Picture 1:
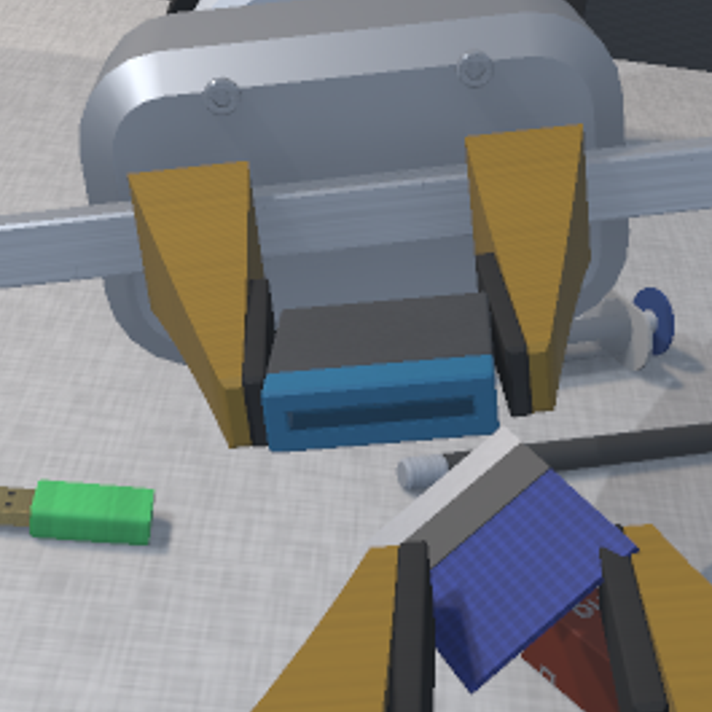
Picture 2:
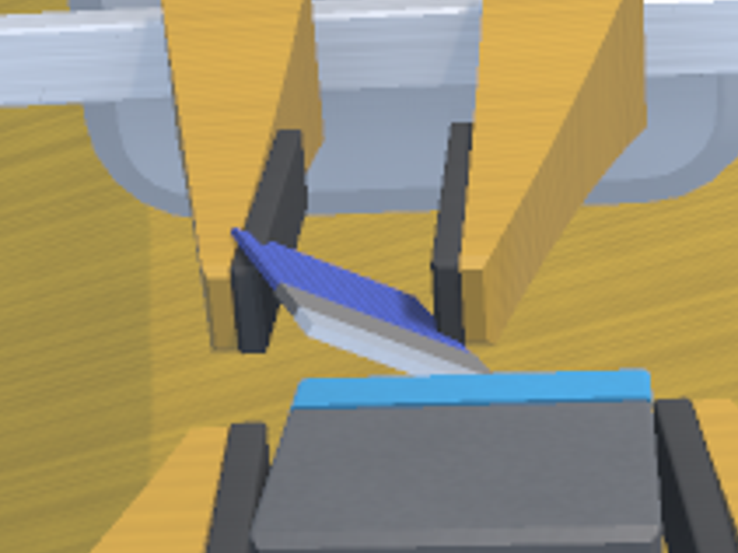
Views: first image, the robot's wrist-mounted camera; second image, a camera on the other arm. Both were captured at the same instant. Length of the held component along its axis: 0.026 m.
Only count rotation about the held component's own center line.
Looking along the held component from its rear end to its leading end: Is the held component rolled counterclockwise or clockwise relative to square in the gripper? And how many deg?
counterclockwise, 29°
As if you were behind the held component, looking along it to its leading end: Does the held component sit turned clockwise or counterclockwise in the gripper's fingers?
counterclockwise
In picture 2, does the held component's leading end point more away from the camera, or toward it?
toward
